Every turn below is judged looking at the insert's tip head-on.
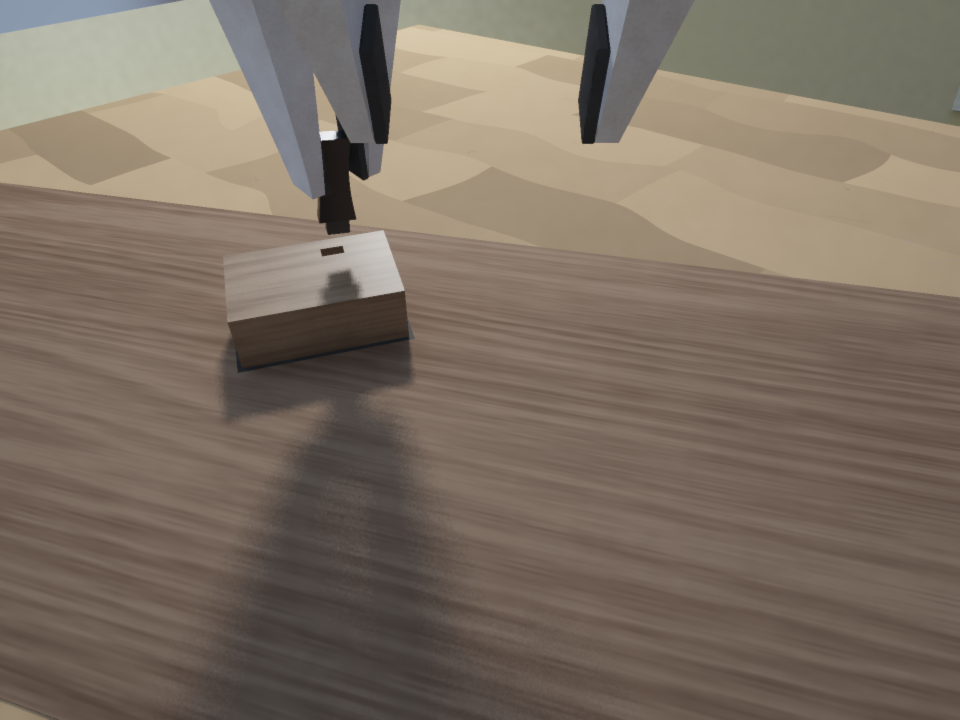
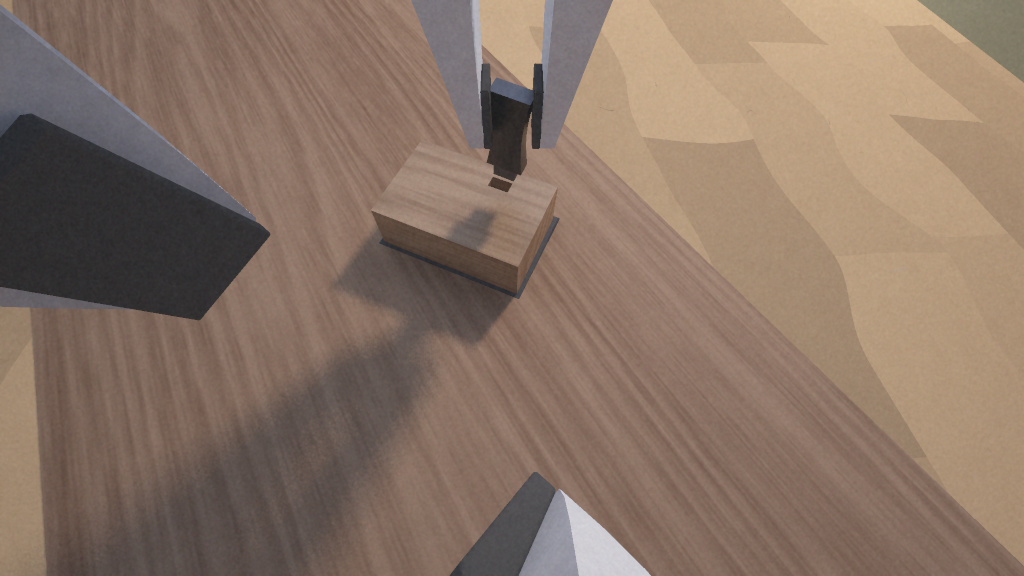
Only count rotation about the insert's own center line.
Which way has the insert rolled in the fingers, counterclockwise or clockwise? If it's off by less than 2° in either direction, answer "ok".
counterclockwise
